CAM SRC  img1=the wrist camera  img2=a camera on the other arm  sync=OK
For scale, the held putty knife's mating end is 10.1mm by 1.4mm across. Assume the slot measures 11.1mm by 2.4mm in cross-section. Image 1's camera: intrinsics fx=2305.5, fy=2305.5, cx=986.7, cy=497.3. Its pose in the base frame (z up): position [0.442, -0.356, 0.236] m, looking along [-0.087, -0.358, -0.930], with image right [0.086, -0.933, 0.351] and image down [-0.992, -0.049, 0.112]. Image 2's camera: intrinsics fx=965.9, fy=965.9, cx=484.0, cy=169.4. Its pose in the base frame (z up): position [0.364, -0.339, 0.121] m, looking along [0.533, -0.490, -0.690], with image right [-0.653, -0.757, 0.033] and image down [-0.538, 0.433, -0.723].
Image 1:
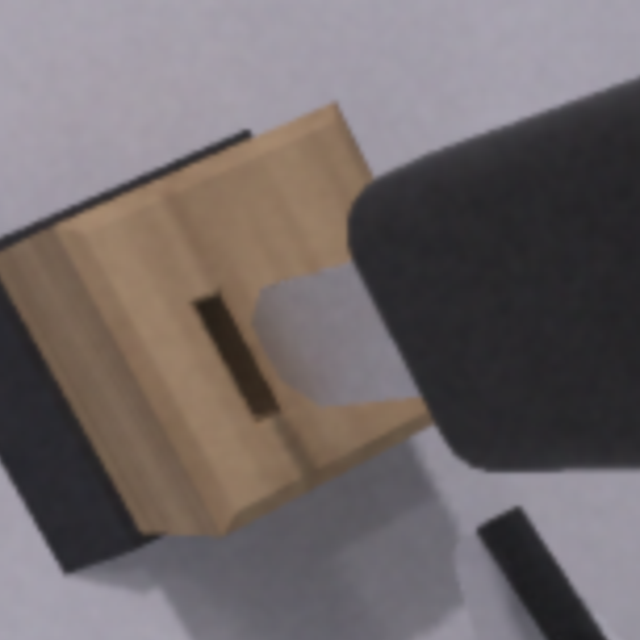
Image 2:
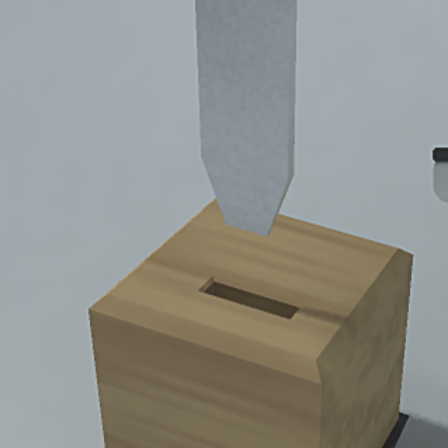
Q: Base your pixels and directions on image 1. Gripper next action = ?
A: It's lined up and straight, so slide it straight in.
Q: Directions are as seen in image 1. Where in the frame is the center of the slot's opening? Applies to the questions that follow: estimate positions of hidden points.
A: [239, 358]
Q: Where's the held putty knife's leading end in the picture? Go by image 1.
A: [269, 350]
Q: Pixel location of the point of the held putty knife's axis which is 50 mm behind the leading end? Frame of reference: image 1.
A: [501, 307]
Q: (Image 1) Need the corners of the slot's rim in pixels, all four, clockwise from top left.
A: [194, 304], [220, 292], [283, 411], [258, 423]
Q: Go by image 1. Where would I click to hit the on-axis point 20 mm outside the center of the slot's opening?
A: [311, 344]
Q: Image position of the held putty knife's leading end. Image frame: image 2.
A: [248, 229]
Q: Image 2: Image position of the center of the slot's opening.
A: [251, 297]
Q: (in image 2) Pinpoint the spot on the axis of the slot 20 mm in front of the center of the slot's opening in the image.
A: [249, 144]
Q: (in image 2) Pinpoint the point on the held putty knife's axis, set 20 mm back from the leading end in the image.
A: [246, 60]
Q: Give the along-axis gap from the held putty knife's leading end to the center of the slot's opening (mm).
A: 9.4 mm
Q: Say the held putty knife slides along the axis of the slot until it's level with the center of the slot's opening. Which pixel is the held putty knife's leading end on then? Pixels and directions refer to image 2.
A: [249, 297]
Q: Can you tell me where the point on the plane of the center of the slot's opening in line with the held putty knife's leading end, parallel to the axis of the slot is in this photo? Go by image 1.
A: [237, 356]
